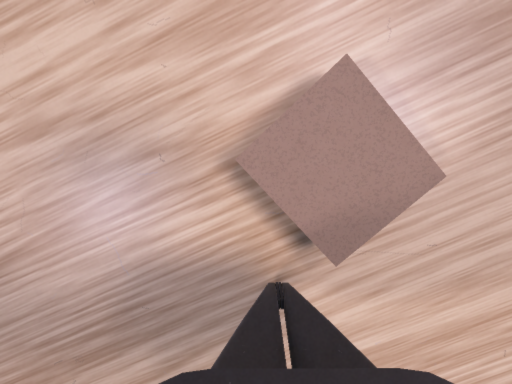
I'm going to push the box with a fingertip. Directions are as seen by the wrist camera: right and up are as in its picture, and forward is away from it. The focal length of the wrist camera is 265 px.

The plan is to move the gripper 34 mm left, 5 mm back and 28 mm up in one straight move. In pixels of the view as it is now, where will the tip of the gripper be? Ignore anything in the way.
(215, 238)

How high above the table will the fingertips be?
6 mm

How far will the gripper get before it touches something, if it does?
All the way
